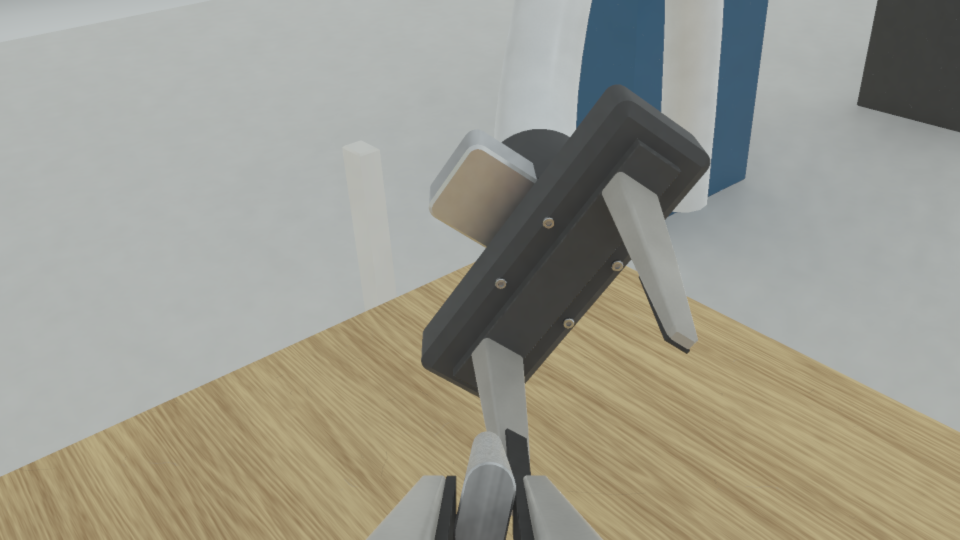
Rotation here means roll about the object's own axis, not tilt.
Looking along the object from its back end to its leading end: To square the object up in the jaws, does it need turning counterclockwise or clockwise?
counterclockwise
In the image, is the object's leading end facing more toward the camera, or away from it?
away
